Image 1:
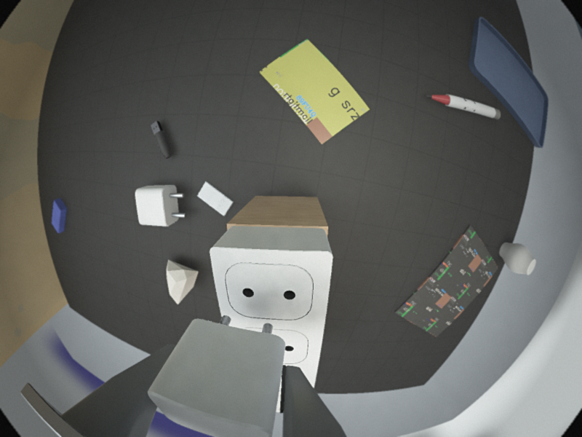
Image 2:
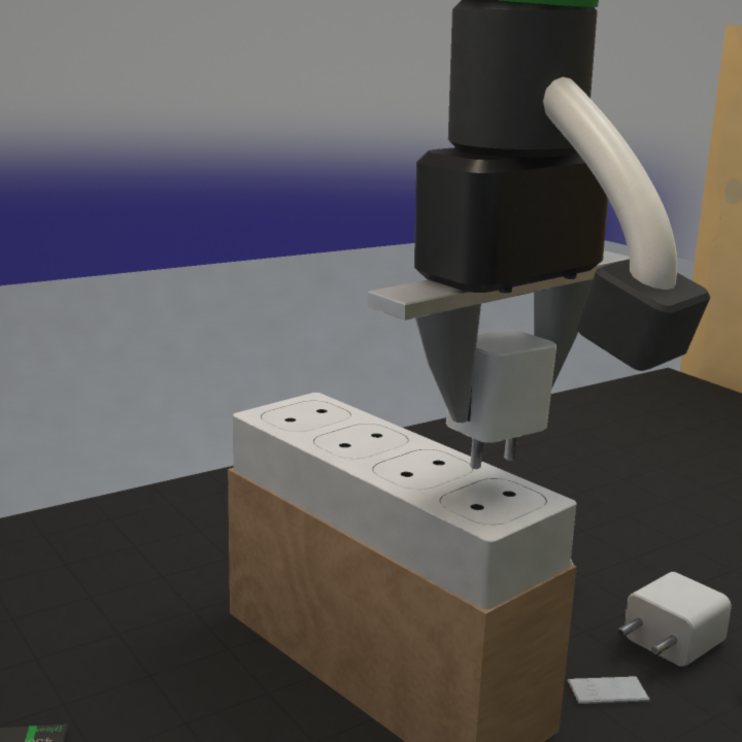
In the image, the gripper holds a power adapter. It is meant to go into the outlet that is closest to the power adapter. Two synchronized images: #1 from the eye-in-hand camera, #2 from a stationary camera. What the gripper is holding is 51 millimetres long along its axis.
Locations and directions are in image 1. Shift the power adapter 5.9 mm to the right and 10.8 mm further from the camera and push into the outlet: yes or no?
No. That move goes the wrong way. Swing the power adapter's rear end 2 degrees to the right, pivoting on its tip. Twist it 5 degrees anticlockwise, as seen from its rear end. Shift the power adapter 5.9 mm to the right and 10.8 mm nearer to the camera. Then guide it straight in.

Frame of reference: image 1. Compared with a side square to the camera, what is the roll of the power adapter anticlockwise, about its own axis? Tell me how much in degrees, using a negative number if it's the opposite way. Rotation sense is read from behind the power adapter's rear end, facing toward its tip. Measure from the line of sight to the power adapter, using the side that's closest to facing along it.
15

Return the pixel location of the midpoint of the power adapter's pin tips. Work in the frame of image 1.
(247, 322)

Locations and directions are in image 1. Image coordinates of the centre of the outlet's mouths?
(268, 294)

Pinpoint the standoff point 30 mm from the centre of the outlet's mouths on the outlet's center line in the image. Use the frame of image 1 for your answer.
(257, 344)

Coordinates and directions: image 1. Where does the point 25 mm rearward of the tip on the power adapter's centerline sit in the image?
(231, 366)

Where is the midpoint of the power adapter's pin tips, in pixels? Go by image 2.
(492, 463)

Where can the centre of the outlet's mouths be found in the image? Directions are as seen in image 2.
(493, 500)

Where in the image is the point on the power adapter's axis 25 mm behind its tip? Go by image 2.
(498, 404)

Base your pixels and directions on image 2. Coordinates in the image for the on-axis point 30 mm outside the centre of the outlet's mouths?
(498, 429)

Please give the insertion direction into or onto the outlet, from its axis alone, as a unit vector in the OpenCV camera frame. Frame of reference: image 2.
[-0.03, 0.95, 0.31]

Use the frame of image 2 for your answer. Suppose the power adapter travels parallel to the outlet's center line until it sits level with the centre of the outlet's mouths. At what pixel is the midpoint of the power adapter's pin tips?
(490, 487)

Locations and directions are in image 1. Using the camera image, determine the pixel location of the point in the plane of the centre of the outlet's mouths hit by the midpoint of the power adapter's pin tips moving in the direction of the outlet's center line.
(251, 307)

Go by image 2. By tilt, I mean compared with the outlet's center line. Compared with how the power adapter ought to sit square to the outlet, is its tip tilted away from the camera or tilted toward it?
Toward it

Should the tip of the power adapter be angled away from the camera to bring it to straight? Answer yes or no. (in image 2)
yes
